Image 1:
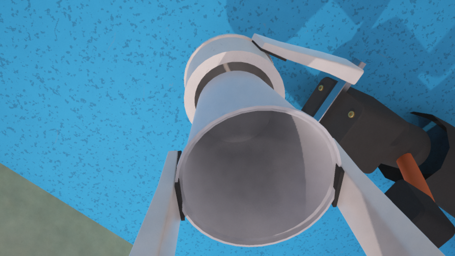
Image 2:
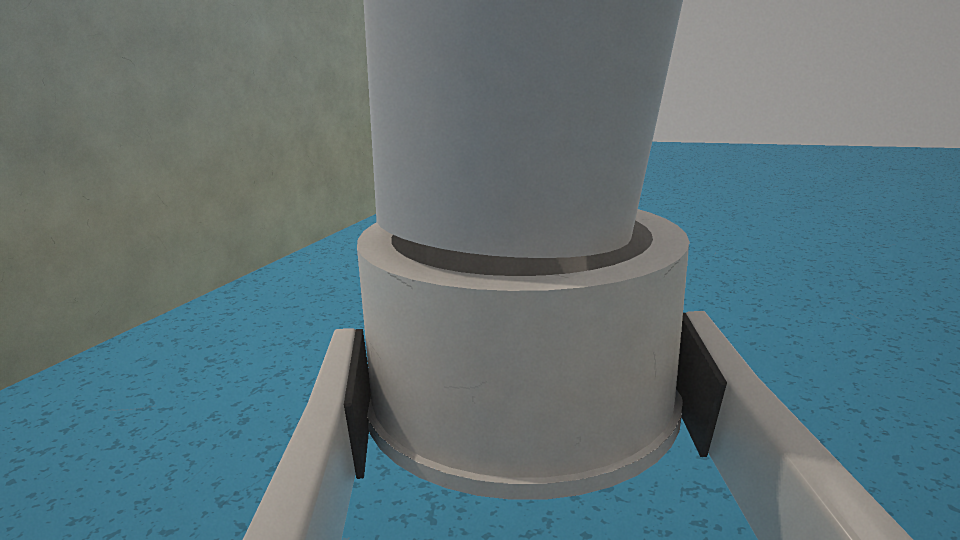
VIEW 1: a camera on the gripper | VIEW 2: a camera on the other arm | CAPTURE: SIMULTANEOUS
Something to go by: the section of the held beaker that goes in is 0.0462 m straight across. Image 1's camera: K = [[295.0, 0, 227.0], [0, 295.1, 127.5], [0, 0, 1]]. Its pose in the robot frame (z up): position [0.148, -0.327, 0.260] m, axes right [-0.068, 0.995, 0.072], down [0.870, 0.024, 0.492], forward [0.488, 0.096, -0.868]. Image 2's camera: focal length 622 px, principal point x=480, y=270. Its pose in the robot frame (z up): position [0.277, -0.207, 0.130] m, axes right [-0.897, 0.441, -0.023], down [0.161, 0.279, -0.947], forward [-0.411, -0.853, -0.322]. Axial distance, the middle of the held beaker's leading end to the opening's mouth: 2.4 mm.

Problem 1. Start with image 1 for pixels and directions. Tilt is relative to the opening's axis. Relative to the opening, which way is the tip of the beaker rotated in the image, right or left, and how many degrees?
Left, 2 degrees
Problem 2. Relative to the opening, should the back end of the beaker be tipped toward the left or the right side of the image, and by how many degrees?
Toward the left side, 2 degrees
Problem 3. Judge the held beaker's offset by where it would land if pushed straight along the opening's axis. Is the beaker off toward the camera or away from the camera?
away from the camera
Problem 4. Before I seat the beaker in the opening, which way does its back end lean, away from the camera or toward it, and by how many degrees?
Toward the camera, by 5 degrees.
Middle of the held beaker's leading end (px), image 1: x=235, y=108
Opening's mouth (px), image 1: x=235, y=101
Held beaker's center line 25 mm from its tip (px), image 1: x=241, y=125
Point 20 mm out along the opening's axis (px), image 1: x=238, y=116
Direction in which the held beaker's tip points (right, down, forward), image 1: [-0.08, -0.41, 0.91]
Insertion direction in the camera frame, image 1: [-0.08, -0.50, 0.86]
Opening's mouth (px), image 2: x=520, y=232
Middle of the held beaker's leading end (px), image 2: x=503, y=223
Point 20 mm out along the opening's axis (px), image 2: x=519, y=124
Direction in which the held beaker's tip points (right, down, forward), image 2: [-0.06, 0.96, 0.29]
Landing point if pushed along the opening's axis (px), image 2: x=503, y=235
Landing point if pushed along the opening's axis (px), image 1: x=235, y=107
